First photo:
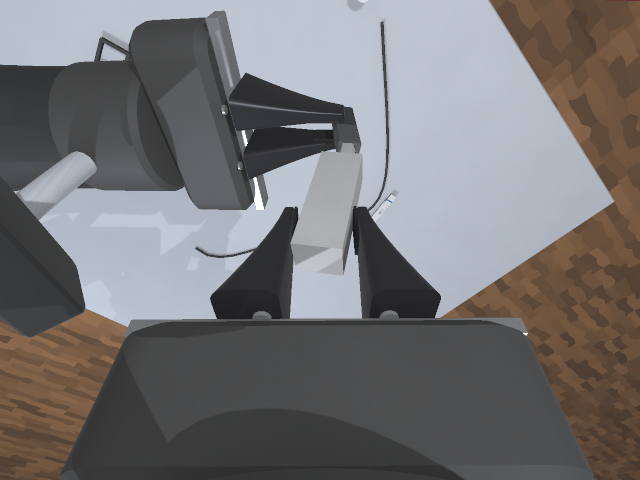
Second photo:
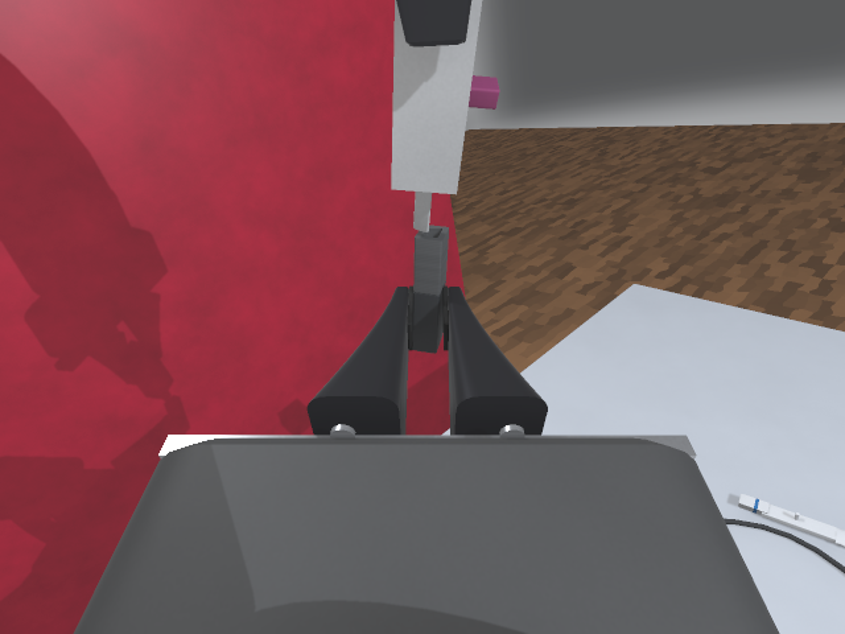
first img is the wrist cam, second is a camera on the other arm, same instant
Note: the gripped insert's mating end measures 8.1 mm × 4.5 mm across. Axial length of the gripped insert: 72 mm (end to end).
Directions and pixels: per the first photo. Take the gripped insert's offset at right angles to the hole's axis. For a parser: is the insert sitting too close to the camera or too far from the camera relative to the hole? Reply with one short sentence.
It is too close to the camera.

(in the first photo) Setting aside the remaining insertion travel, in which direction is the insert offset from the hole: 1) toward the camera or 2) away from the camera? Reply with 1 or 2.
1

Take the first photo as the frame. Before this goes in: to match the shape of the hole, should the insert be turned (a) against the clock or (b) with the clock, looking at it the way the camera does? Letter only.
b

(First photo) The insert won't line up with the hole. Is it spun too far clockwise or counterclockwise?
It's spun 12° too far counterclockwise.

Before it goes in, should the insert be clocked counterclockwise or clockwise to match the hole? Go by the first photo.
clockwise

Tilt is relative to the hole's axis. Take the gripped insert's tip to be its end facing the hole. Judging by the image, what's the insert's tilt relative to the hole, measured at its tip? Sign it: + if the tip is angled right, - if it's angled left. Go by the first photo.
15°

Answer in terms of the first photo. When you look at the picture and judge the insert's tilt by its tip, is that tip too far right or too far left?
The tip is too far right.
